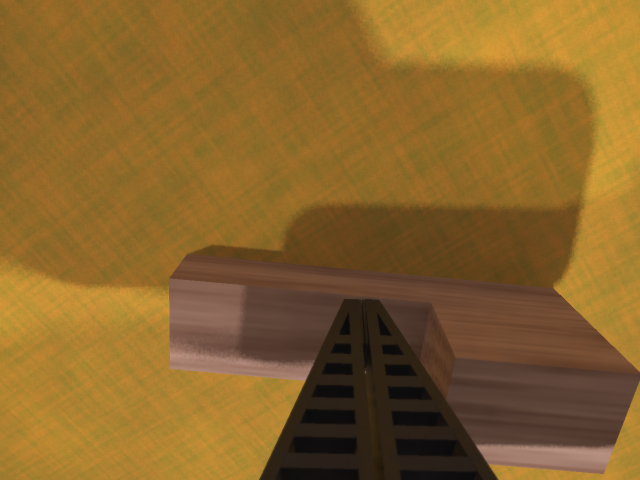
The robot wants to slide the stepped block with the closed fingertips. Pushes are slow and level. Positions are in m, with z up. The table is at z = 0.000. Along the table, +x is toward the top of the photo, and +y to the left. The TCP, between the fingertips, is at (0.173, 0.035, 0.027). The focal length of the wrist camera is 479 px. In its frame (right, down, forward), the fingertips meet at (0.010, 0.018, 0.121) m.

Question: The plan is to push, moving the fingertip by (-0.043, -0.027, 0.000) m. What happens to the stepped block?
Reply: It slides, and turns counterclockwise by about 15° (seen from above).

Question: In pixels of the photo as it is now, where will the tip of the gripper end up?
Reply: (450, 446)

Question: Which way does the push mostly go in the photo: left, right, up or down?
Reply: down

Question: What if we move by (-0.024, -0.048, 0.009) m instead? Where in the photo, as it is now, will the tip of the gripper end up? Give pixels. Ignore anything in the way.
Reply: (553, 416)
